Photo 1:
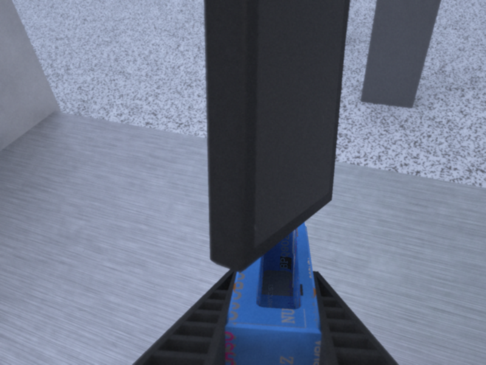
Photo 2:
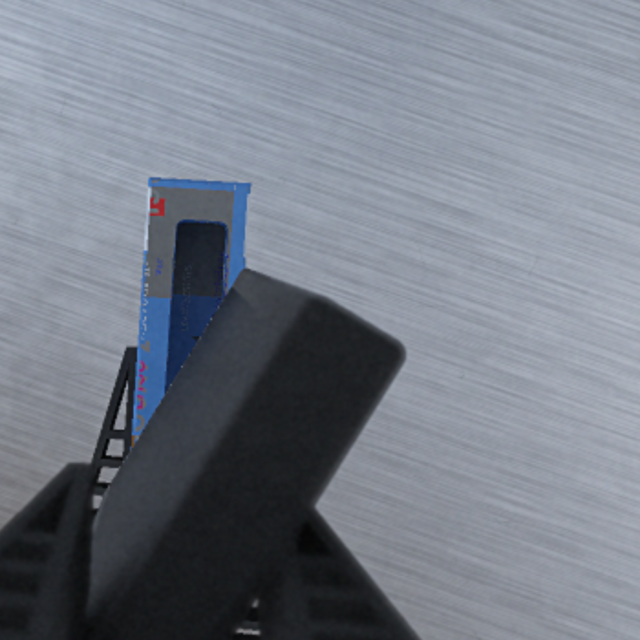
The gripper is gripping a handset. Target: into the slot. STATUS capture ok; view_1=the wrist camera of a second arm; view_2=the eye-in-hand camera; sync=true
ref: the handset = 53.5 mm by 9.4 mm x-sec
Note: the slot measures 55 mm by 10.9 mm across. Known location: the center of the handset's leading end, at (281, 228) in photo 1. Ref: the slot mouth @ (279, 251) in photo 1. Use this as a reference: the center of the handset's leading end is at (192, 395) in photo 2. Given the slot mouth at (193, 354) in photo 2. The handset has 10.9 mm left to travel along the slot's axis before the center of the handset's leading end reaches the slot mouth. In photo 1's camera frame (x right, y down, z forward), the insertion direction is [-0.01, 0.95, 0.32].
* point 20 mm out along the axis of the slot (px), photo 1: (282, 189)
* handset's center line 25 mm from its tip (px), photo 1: (285, 139)
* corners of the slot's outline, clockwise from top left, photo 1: (265, 215), (294, 216), (301, 310), (255, 306)
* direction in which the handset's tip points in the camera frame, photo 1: [-0.01, 0.95, 0.32]
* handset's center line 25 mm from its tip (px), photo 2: (192, 413)
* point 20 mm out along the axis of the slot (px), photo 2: (194, 364)
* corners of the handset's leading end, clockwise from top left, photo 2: (246, 275), (275, 293), (139, 513), (110, 495)
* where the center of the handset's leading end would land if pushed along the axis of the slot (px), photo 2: (192, 388)
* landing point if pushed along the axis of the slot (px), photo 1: (279, 263)
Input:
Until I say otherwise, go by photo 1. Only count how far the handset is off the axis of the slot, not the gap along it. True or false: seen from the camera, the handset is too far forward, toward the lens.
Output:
True
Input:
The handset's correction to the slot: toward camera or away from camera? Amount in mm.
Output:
Away from camera, 7 mm.
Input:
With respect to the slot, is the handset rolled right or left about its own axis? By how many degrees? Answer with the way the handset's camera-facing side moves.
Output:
28° left
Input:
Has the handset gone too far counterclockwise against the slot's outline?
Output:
No
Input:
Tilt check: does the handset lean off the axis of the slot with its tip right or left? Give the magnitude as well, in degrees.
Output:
0°
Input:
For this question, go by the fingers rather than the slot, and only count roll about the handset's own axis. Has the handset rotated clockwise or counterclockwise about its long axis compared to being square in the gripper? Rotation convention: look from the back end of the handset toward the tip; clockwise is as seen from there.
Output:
clockwise
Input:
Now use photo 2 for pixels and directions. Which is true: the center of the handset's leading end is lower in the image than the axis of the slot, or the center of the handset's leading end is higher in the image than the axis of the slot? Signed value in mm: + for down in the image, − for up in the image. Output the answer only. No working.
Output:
+7
